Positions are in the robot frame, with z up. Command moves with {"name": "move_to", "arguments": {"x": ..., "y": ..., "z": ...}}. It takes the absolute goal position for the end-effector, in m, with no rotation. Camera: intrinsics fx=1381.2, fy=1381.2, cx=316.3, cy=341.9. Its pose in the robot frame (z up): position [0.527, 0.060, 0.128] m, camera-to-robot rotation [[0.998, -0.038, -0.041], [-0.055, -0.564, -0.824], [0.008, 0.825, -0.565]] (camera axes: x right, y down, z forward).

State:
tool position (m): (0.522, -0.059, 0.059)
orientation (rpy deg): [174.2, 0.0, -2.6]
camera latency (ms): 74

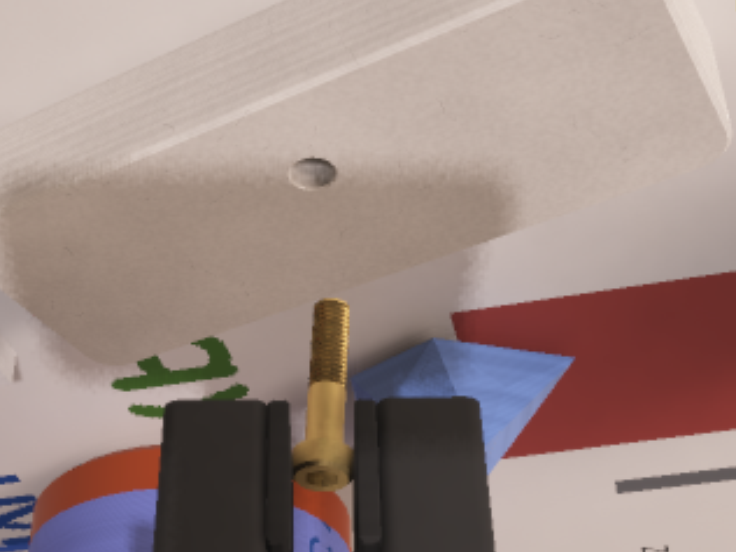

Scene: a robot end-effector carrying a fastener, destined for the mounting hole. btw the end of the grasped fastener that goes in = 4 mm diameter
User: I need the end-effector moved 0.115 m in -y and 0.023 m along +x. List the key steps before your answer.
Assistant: Now at (0.522, -0.059, 0.059)
Move by (0.023, -0.115, 0.000)
x: 0.522 + 0.023 = 0.545
y: -0.059 - 0.115 = -0.174
z: 0.059 + 0.000 = 0.059
So: {"name": "move_to", "arguments": {"x": 0.545, "y": -0.174, "z": 0.059}}
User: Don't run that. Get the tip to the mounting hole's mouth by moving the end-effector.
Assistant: {"name": "move_to", "arguments": {"x": 0.520, "y": -0.066, "z": 0.034}}
